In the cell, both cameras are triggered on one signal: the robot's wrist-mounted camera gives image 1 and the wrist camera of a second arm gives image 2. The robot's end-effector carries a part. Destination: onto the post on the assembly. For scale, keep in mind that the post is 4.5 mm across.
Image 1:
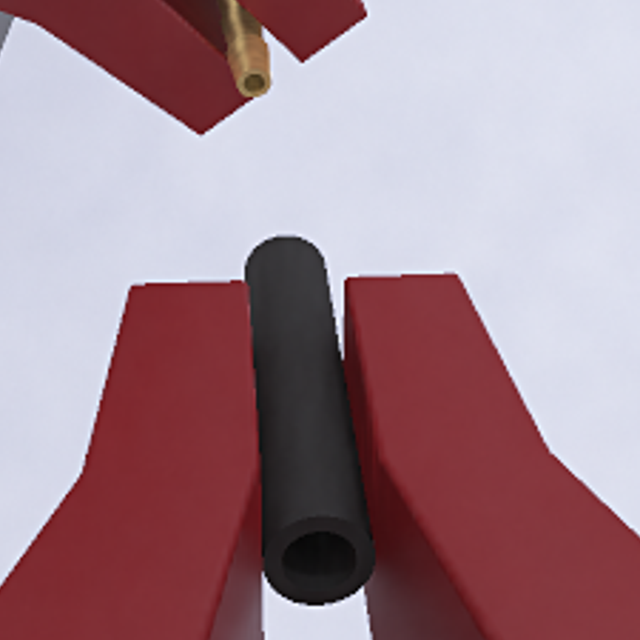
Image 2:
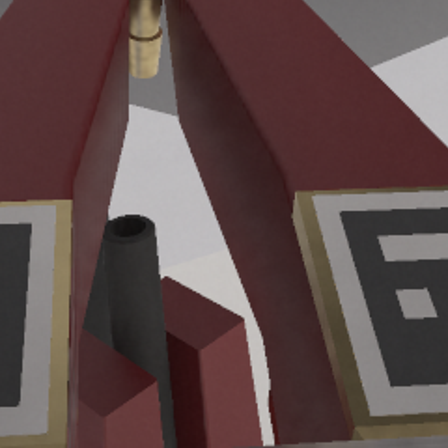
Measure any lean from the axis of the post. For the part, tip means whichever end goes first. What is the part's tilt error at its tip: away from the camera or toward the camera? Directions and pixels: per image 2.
The tip is off by 14° away from the camera.
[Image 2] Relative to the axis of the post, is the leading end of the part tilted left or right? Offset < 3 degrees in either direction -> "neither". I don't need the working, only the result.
left
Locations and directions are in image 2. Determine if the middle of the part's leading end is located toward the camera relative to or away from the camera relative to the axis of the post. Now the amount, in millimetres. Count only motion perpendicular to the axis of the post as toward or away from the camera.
away, 1 mm
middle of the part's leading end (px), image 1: (285,270)
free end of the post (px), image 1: (254,83)
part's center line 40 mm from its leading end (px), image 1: (319,561)
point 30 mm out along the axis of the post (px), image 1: (295,285)
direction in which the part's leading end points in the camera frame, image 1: [-0.10, -0.47, 0.88]
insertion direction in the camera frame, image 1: [-0.17, -0.68, 0.72]
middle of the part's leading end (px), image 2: (127,227)
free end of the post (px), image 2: (143,70)
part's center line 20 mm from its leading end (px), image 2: (141,362)
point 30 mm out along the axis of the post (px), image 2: (139,257)
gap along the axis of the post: 26 mm
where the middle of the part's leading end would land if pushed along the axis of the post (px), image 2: (130,64)
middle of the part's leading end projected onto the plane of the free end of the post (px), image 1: (251,99)
